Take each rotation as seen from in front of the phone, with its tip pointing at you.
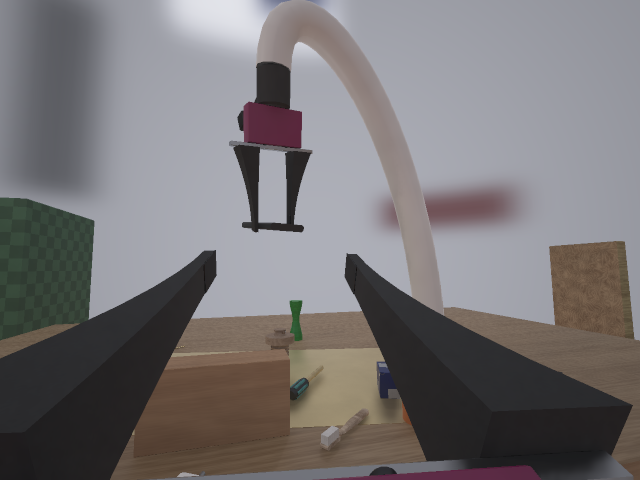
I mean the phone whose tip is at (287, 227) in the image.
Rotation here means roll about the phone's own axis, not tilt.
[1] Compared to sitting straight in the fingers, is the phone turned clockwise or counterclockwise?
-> clockwise
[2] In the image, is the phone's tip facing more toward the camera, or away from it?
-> toward
